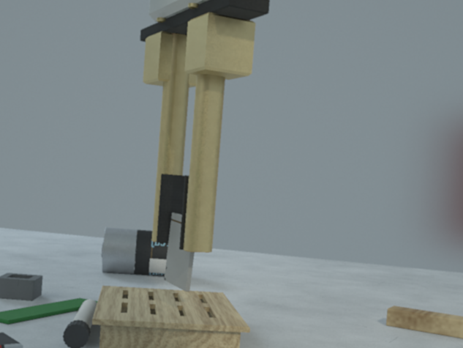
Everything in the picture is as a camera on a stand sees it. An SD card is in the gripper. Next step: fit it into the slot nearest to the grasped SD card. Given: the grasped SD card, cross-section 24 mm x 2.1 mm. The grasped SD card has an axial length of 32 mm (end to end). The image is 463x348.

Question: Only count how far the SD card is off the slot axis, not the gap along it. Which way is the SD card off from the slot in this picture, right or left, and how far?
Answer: Left, 3.2 mm

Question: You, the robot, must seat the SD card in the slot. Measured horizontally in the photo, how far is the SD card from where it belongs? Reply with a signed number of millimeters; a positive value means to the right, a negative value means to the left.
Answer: -3.2 mm

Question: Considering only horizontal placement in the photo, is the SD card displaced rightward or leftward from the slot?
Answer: It's displaced leftward.

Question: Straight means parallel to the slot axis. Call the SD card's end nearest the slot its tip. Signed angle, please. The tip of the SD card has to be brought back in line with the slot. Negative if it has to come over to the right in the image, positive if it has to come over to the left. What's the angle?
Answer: -3°

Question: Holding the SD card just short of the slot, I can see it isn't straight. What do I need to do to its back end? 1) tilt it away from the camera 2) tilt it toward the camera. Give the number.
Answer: 1

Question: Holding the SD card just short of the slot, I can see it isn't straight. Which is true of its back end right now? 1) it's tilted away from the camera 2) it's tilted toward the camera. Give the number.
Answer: 2
